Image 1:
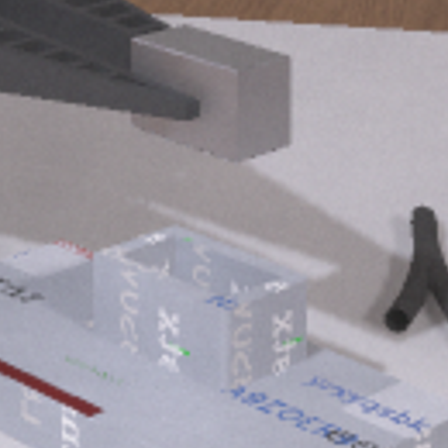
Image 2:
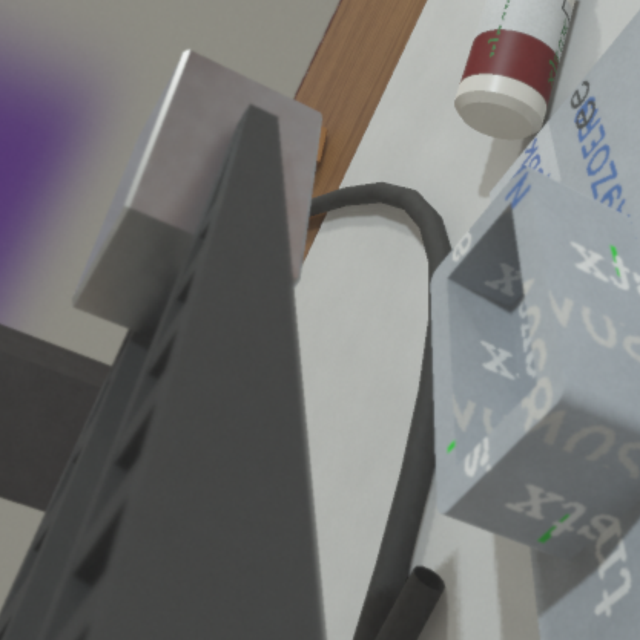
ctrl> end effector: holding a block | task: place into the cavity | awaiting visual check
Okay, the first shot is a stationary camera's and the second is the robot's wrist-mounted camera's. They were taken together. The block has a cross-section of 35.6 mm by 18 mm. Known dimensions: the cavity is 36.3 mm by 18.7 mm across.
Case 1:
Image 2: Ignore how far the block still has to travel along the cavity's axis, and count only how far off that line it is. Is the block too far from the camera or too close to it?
Too far from the camera, by 2 mm.
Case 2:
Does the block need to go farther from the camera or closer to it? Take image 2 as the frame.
Closer to the camera, by 2 mm.
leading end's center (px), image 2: [283, 232]
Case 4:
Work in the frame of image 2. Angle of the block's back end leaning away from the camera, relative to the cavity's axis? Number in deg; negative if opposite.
0
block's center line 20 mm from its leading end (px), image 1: [210, 55]
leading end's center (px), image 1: [209, 137]
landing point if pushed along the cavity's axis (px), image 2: [480, 319]
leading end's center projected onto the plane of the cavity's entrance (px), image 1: [208, 266]
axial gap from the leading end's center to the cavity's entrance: 32 mm
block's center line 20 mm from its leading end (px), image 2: [147, 172]
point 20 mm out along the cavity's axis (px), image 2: [365, 271]
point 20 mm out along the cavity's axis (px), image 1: [199, 185]
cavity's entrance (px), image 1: [199, 265]
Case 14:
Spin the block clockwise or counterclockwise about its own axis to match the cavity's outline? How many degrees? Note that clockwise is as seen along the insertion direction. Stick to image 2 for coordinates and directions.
0°
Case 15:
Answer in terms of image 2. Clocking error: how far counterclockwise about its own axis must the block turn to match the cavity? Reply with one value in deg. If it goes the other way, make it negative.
0
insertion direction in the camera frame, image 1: [0.00, 0.99, 0.16]
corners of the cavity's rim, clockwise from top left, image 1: [119, 254], [175, 235], [281, 277], [225, 298]
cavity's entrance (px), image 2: [485, 324]
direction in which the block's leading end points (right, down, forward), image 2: [0.86, 0.43, 0.27]
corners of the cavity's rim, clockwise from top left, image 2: [511, 201], [537, 384], [456, 467], [447, 278]
